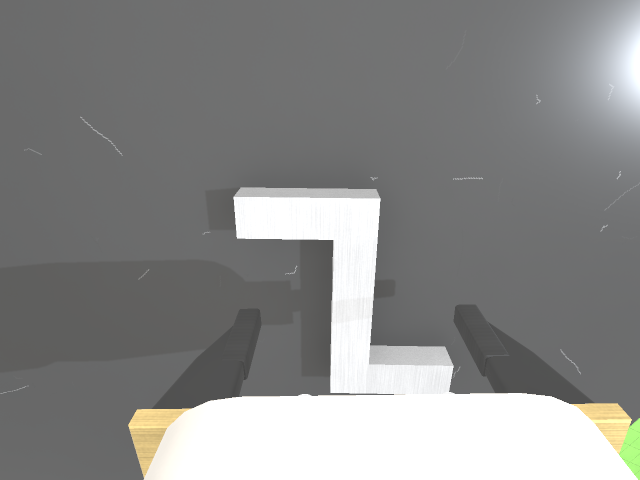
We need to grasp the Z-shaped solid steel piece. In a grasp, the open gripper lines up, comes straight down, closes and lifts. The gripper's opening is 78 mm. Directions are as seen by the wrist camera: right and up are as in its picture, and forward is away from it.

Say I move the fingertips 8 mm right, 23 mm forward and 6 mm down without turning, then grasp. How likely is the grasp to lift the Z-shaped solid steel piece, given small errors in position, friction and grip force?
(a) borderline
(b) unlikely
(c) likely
c
